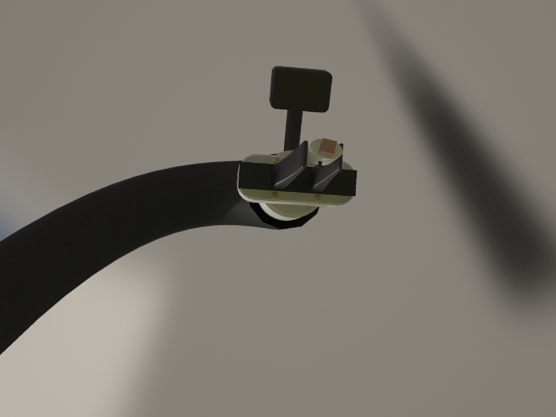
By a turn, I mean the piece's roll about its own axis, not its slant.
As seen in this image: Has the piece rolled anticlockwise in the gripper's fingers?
No
